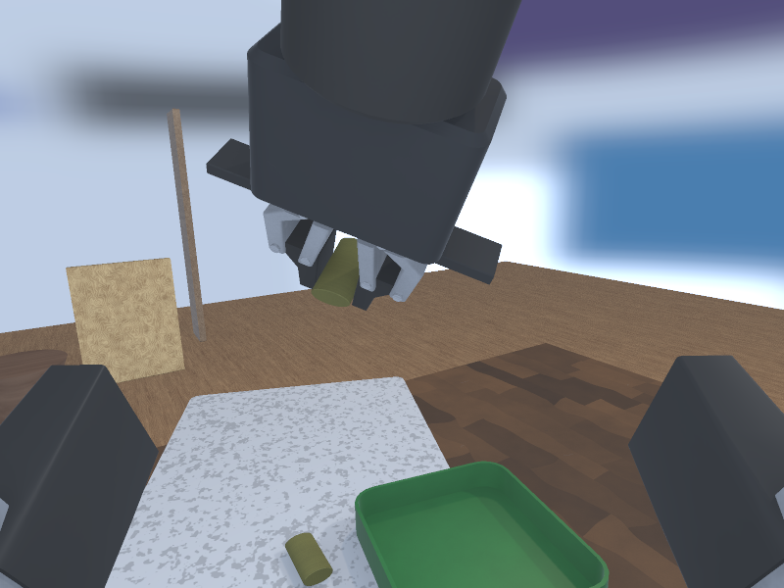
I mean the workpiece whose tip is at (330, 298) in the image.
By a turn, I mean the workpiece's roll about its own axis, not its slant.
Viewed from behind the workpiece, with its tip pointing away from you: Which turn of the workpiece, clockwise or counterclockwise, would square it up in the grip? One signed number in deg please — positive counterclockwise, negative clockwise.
8.9
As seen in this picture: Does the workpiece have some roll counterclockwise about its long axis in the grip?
yes
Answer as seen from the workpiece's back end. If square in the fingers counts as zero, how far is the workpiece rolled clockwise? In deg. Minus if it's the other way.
8.9
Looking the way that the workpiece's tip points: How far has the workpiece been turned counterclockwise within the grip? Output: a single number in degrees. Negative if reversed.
-8.9
